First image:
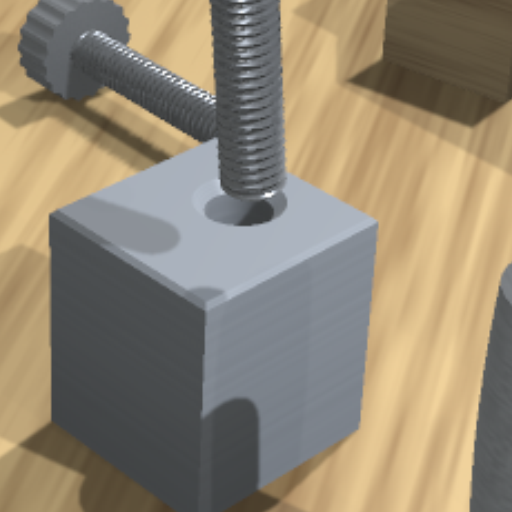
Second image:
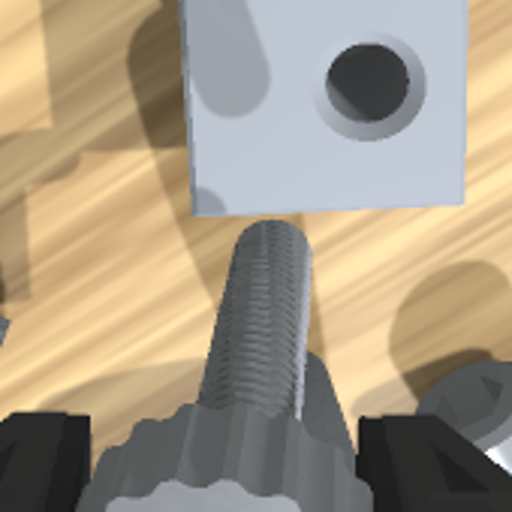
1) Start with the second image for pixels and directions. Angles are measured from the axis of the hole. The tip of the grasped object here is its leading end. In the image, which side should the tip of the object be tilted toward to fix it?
Left

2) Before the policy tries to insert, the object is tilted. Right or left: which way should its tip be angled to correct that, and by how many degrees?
Left, 5.8 degrees

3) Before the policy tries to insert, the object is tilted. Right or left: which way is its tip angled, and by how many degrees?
Right, 5.8 degrees

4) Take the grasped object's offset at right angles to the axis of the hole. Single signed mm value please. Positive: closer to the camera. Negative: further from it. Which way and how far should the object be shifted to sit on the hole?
13.1

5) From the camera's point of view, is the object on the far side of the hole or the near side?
The far side

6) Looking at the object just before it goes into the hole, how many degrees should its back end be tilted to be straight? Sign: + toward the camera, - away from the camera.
-1.7°

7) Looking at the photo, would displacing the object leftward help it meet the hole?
No

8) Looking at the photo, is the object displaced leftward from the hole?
Yes

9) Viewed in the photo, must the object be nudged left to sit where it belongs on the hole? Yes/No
No
